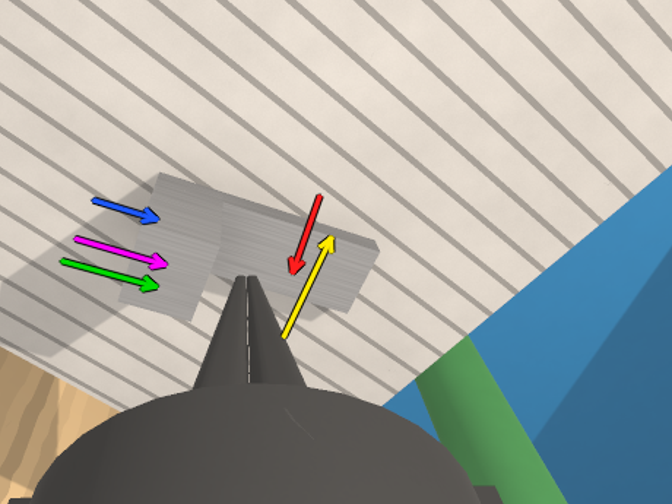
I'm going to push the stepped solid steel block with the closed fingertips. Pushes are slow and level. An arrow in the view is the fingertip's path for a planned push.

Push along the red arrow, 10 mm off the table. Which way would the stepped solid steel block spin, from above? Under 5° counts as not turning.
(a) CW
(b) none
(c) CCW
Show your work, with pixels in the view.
The push goes from [319, 196] to [292, 271].
In the view, it goes mostly down.
The center of mass is at [217, 247]. Projected to the push's height, it's at [217, 236].
The push's line passes right of the center of mass.
Pushing down, right of the center of mass, turns it clockwise.
Answer: a
